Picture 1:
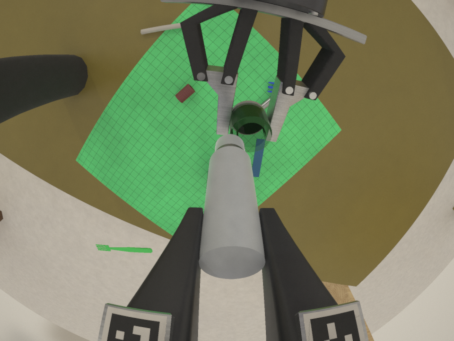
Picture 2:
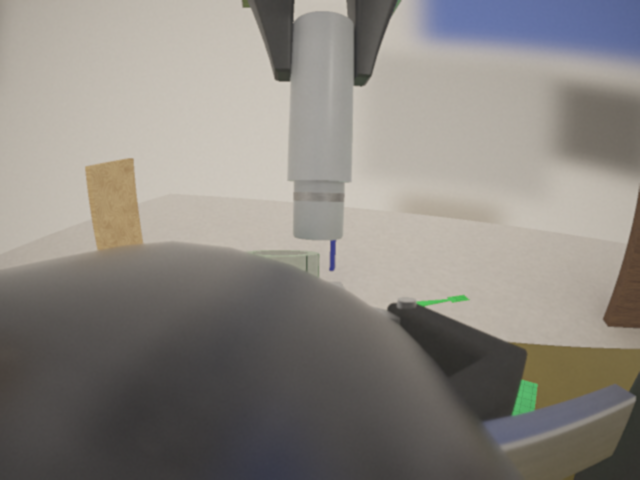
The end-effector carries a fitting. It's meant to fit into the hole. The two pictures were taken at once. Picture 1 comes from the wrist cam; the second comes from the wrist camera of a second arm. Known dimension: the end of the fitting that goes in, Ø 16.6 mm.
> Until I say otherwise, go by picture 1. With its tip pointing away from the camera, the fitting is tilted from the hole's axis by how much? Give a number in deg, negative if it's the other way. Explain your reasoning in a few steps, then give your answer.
If it were straight, the fitting would be seen about 35° from end-on
It's seen about 29° from end-on
Its back end leans 35 - 29 = 6° toward the camera, so its tip points away from the camera
=> 6

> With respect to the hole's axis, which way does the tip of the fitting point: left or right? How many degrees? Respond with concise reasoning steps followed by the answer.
Tip at (229, 146)
50 mm back along its center line: (231, 210)
If it were straight, that would be at (231, 218)
The difference has a component of 0.8 px right
At about 2.53 px/mm, that's 0.8 / 2.53 = 0.3 mm
Its back end leans asin(0.3 / 50) = 0° that way
=> 0°

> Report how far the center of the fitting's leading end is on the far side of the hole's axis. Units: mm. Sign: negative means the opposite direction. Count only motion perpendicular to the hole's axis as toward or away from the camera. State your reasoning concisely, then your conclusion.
Picture 1: tip at (229, 146), hole at (251, 135)
Picture 2: tip at (317, 237), hole at (280, 252)
Let g be the gap along the axis, d the offset away from picture 1's camera, and s the offset to the right in picture 1
s ≈ -12.9 mm
In picture 1 it looks 4.1 mm out along the axis: 0.54 g + 0.84 d + 0.08 s = 4.1
In picture 2 it looks 5.1 mm out along the axis: 1.0 g + 0.09 d - 0.01 s = 5.1
Solving: g = 4.7 mm, d = 3.1 mm
=> 3.1
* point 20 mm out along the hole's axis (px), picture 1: (254, 156)
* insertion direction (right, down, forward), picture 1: [0.00, -0.65, 0.76]
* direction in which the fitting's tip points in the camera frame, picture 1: [0.00, -0.58, 0.81]
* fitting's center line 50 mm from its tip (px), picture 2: (321, 87)
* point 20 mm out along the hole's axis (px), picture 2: (280, 188)
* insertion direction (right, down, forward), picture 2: [-0.01, 1.00, 0.05]
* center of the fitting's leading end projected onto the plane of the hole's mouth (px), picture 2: (317, 251)
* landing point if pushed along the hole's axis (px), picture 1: (229, 141)
